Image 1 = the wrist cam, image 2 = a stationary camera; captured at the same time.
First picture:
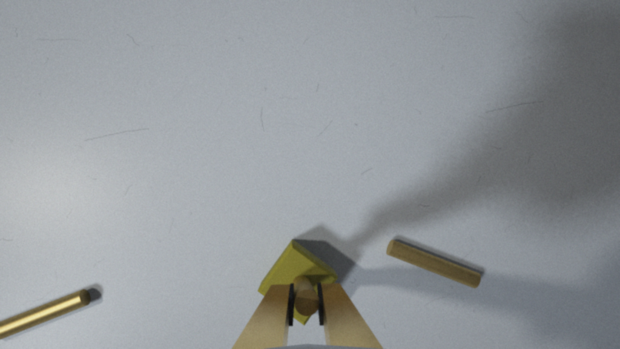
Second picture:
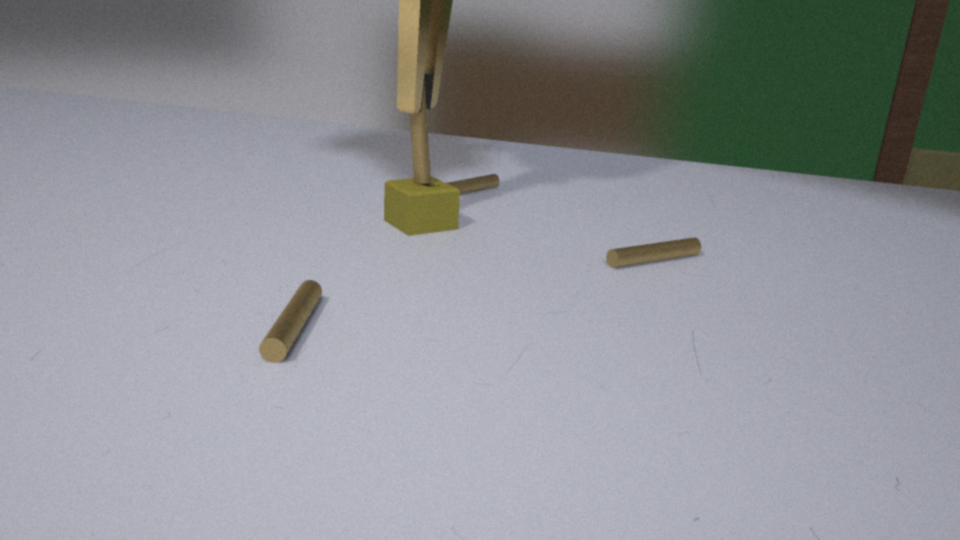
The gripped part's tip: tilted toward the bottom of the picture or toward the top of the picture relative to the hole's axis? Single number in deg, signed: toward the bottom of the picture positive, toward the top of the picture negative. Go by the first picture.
6
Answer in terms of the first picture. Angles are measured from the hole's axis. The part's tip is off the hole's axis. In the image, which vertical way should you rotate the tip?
Up
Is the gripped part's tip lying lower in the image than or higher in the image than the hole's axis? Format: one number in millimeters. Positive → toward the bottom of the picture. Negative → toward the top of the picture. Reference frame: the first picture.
-5
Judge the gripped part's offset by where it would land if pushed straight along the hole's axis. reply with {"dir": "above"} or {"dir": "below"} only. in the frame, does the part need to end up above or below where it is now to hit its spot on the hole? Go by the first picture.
{"dir": "below"}
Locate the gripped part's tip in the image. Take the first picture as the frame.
[301, 284]
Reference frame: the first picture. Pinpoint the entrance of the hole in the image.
[301, 294]
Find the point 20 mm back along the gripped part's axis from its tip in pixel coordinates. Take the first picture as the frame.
[303, 290]
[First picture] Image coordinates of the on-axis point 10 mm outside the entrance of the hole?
[301, 300]
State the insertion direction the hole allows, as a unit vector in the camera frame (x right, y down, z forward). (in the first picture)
[-0.04, 0.08, 1.00]
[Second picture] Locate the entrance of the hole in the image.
[431, 184]
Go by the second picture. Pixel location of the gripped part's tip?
[422, 182]
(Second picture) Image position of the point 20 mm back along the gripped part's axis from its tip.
[419, 141]
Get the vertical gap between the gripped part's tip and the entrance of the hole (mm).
1
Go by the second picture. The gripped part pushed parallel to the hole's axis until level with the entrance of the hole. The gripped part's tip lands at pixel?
[422, 183]
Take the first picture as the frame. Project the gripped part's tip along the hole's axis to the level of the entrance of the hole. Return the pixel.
[301, 284]
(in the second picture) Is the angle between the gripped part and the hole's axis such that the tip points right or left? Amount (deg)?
5° right
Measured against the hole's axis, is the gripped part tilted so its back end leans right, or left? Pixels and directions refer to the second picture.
Left
